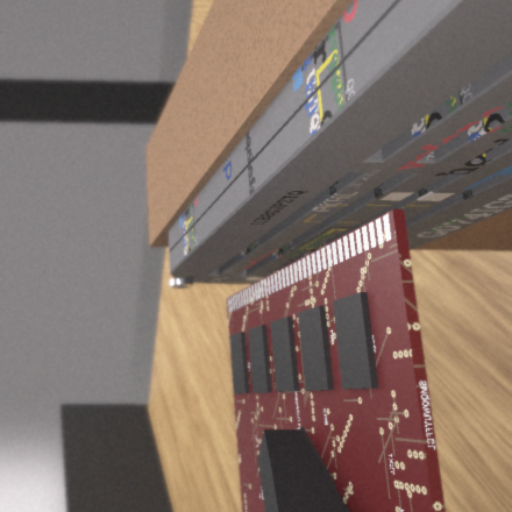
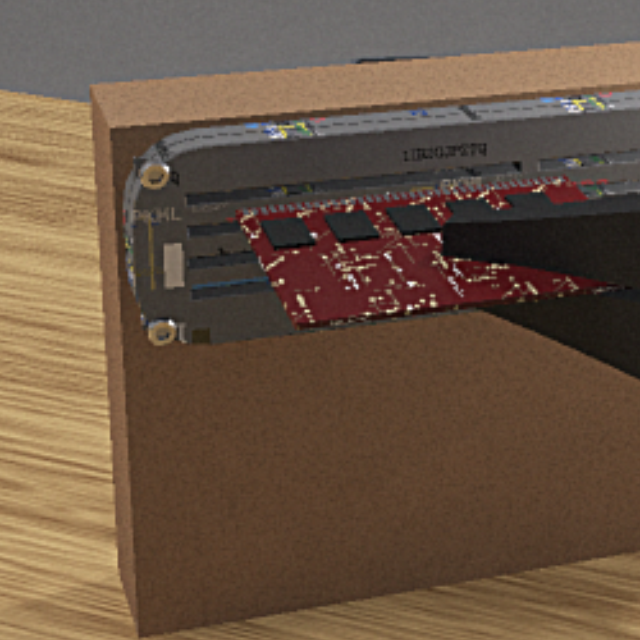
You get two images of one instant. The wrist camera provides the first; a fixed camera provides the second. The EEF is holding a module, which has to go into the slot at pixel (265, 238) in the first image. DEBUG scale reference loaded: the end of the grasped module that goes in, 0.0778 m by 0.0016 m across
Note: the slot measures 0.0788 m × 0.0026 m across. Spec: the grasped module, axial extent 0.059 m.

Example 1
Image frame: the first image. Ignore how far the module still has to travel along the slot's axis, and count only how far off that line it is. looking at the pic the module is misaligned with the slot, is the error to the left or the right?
to the right
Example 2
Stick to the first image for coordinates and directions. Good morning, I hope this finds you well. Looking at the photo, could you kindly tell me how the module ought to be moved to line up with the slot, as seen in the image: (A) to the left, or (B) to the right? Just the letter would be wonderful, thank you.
A
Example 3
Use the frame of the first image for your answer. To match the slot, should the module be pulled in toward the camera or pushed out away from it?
Pushed out
